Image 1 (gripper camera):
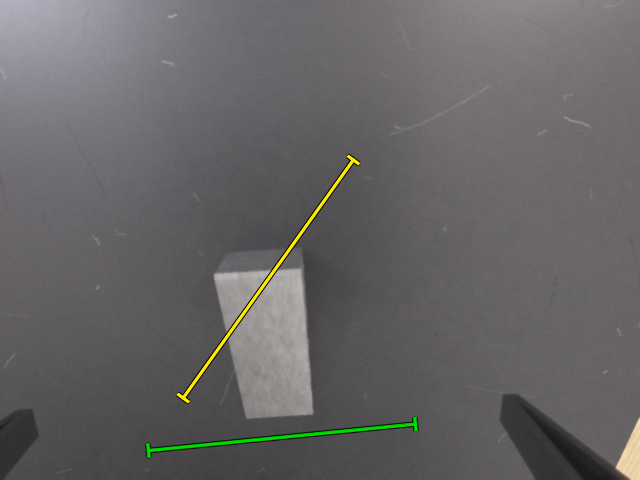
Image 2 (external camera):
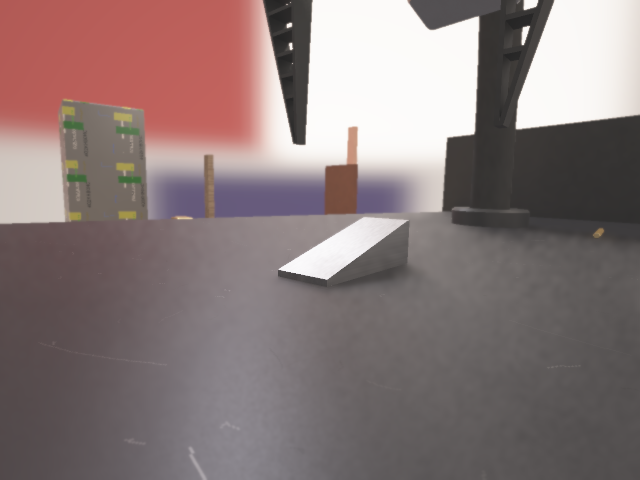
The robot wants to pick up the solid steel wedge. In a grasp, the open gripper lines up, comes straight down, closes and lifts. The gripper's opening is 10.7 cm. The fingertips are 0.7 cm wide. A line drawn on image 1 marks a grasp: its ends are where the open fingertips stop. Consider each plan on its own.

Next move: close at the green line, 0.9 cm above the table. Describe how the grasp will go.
The fingers miss it, and close on air.

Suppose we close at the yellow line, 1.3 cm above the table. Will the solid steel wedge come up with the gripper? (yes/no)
no
